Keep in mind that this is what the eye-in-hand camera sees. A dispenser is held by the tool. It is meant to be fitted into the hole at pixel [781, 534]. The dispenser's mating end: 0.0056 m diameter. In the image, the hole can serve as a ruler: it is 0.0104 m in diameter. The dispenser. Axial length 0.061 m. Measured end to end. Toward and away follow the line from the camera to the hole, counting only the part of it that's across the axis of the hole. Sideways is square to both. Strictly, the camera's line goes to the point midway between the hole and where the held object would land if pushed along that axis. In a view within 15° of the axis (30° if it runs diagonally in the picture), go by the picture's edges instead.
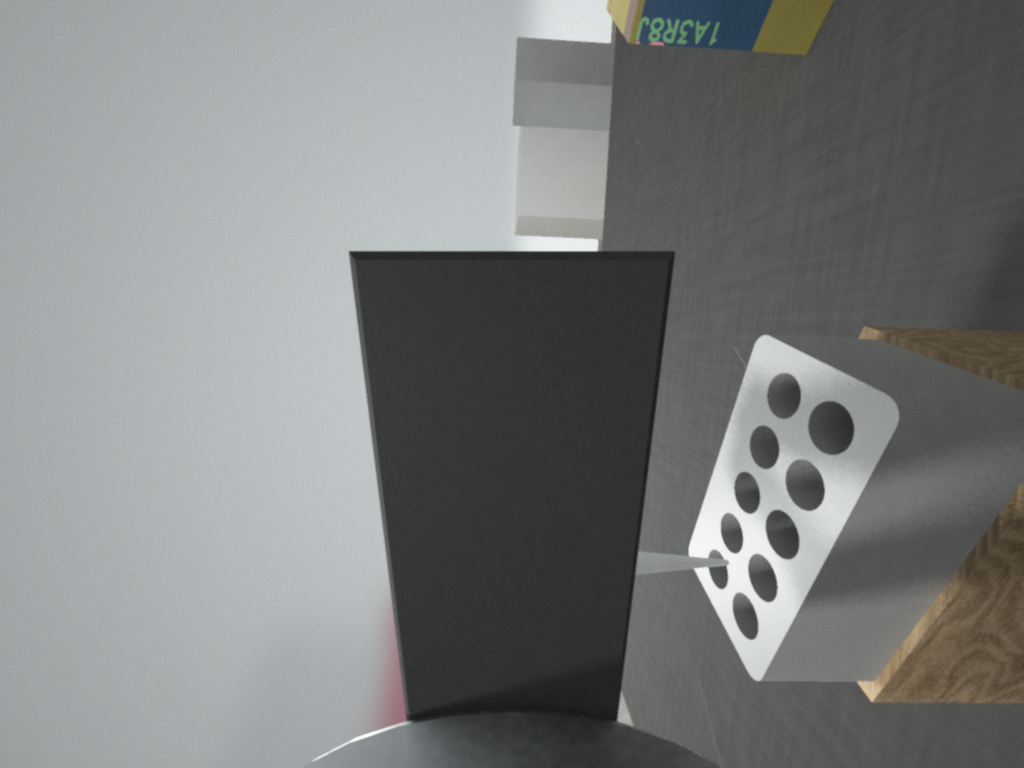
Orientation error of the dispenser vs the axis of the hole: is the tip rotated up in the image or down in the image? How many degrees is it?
up, 1°
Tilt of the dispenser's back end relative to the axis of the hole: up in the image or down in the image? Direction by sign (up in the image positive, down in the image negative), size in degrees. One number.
-1
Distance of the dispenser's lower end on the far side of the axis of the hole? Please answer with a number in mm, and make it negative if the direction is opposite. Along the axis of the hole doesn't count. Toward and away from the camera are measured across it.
4.0
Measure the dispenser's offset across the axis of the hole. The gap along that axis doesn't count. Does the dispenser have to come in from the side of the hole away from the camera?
Yes
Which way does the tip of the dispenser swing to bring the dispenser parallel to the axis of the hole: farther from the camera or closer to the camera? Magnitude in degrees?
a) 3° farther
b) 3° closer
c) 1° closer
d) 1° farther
a
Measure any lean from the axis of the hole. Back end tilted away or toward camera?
away
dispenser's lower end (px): (727, 562)
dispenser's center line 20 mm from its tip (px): (638, 562)
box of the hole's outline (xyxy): [765, 509, 799, 559]
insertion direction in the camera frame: [1.00, 0.03, 0.04]
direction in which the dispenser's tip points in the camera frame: [1.00, 0.00, 0.00]
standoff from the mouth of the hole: 11.1 mm
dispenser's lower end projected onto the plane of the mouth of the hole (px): (776, 563)
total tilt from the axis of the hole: 3°
